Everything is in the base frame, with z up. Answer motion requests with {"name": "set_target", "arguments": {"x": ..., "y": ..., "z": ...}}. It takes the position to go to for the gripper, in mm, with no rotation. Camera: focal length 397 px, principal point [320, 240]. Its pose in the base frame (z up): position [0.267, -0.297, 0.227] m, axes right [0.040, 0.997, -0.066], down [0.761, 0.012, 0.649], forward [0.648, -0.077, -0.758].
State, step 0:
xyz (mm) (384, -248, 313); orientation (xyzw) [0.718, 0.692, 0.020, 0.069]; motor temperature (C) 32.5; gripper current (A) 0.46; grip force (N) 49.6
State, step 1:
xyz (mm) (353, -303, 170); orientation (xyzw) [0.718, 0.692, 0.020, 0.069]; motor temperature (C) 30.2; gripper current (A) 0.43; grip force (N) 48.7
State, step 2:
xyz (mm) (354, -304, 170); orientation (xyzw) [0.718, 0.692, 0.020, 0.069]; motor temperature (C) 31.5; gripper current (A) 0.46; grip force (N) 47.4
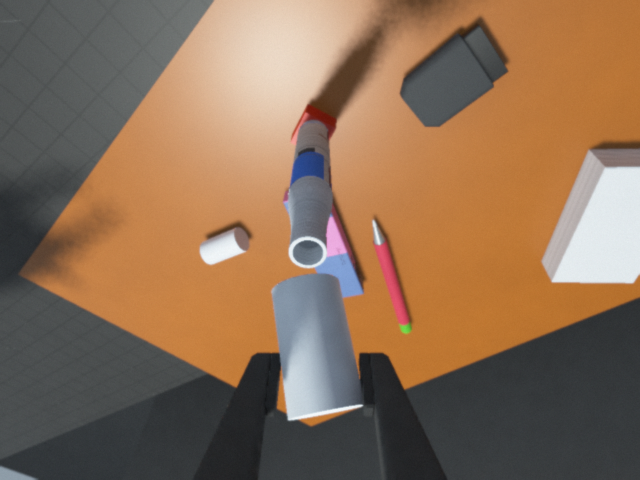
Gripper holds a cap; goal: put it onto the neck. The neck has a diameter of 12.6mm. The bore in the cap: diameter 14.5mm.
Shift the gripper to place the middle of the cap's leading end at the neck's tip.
{"name": "set_target", "arguments": {"x": 363, "y": -306, "z": 147}}
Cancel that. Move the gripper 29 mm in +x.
{"name": "set_target", "arguments": {"x": 383, "y": -304, "z": 170}}
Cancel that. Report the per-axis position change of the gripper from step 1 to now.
(1, -1, 0)
